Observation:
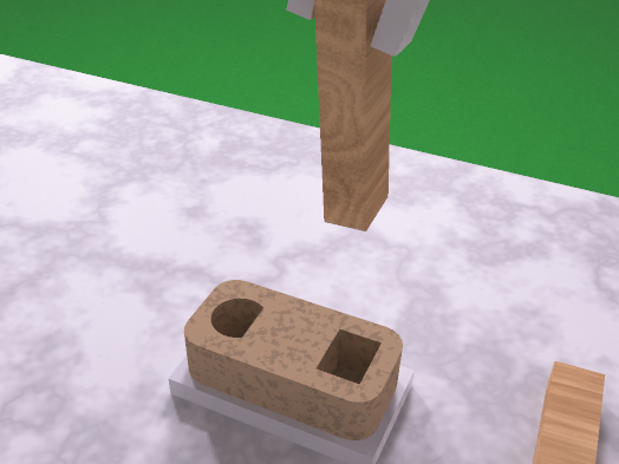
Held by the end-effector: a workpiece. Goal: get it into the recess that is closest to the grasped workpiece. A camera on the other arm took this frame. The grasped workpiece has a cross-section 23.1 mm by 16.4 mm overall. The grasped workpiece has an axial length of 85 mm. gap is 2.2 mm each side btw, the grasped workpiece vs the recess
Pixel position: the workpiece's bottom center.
[356, 209]
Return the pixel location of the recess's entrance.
[349, 355]
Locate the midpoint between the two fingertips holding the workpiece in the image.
[349, 25]
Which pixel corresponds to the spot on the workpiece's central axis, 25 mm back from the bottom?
[356, 151]
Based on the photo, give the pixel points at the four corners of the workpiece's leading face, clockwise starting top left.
[347, 188], [388, 196], [366, 231], [324, 222]
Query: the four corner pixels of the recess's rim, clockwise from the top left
[339, 328], [381, 342], [359, 384], [315, 368]
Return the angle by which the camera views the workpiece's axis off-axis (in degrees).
54.1
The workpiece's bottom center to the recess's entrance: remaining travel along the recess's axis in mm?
84.0 mm
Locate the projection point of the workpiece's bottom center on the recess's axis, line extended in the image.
[361, 203]
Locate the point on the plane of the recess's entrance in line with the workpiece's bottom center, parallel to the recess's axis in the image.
[345, 362]
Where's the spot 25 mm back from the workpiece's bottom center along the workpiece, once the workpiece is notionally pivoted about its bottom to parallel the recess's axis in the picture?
[361, 151]
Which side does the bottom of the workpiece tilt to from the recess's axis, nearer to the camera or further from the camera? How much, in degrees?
0.0°
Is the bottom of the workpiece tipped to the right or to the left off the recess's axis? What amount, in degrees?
3.9° right
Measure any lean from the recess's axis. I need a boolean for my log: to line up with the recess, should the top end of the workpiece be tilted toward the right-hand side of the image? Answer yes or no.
yes
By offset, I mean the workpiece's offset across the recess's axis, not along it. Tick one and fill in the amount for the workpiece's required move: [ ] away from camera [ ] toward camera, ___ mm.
Away from camera, 4.2 mm
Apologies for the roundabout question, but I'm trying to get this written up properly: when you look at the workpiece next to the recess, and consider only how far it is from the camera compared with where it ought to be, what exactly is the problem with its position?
It's too close to the camera
